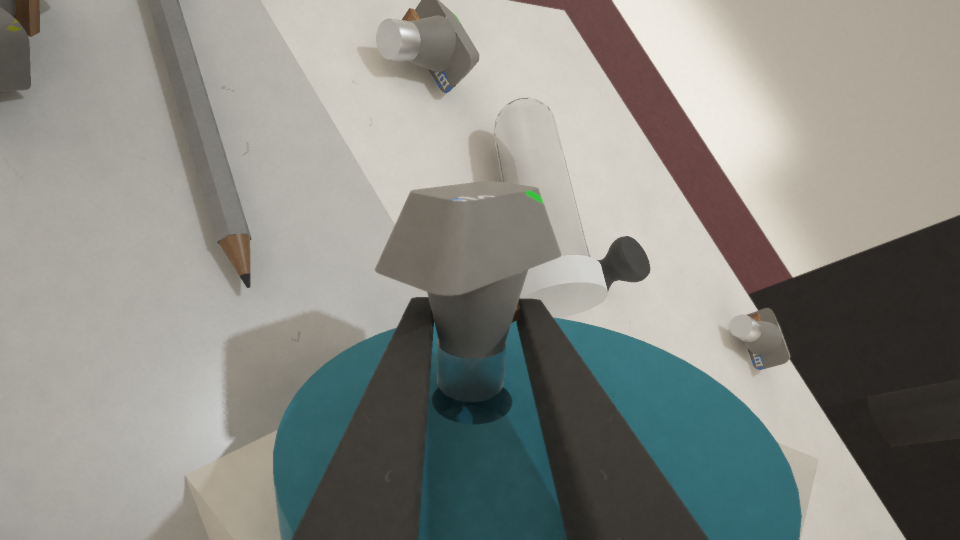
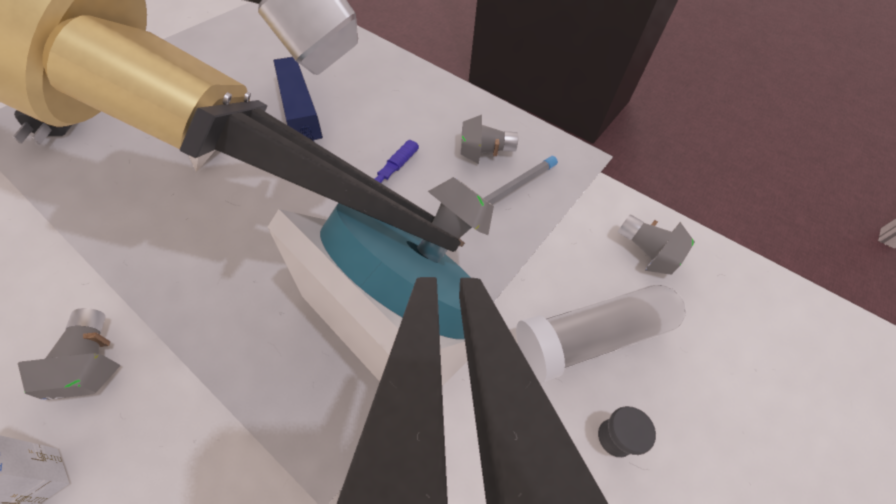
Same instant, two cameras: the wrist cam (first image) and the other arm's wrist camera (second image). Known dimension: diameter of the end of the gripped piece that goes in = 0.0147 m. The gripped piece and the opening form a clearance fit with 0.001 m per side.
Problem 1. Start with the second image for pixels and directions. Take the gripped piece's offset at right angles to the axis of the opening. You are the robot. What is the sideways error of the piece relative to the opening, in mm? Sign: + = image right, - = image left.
+5 mm
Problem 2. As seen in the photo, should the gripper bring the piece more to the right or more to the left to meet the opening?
It should bring it more to the left.
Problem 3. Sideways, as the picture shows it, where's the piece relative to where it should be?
Too far right
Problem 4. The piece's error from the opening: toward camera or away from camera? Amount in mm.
Away from camera, 2 mm.
